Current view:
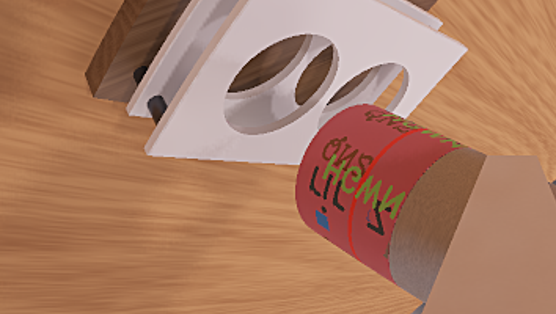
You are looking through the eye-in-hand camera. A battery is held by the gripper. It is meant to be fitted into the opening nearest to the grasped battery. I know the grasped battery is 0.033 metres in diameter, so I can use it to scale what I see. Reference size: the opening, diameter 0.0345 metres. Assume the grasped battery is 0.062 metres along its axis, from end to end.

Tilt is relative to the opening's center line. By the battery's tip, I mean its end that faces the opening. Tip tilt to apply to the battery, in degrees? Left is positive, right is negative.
-18°
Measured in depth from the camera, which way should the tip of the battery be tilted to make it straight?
Toward the camera
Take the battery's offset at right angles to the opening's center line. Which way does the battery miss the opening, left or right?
right
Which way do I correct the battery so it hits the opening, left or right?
left
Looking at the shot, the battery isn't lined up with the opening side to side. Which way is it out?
Right
